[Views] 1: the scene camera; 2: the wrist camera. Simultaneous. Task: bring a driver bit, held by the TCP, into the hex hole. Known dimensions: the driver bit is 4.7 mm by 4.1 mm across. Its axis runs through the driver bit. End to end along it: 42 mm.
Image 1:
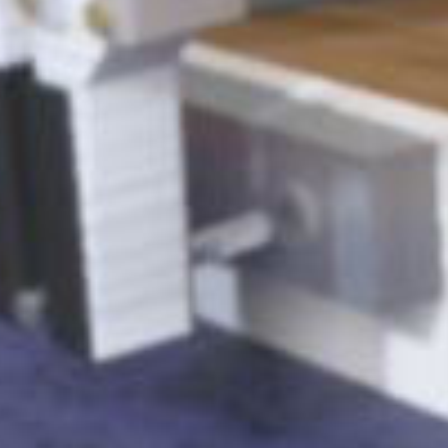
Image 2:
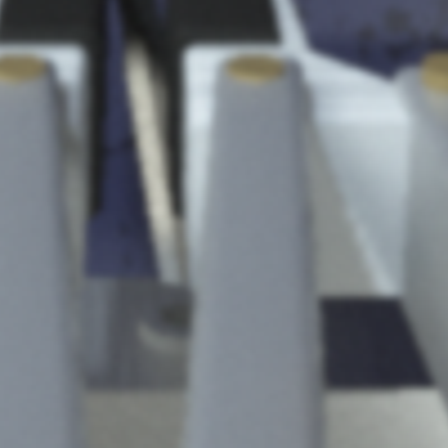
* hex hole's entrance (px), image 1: [286, 216]
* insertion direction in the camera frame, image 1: [0.87, -0.18, 0.46]
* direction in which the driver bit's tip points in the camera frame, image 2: [0.15, 0.95, 0.28]
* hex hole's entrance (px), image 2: [181, 314]
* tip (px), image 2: [181, 275]
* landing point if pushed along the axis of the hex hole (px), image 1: [287, 220]
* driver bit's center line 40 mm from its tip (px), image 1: [38, 307]
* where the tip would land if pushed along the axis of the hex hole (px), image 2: [181, 311]
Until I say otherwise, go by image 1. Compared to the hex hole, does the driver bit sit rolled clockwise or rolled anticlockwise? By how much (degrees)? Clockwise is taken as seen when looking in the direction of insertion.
Can't tell exactly from this view: somewhere between 18° clockwise and 12° anticlockwise. I'd look again from closer, or from another side.
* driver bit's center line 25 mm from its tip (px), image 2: [146, 58]
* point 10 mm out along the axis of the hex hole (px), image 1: [226, 232]
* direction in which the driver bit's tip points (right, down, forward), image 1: [0.79, -0.20, 0.58]
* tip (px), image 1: [261, 227]
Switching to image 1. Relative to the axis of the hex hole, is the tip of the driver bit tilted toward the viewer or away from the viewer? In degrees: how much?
away, 8°
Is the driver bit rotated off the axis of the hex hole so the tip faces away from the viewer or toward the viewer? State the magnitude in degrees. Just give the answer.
away, 8°
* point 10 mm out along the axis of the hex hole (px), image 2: [182, 229]
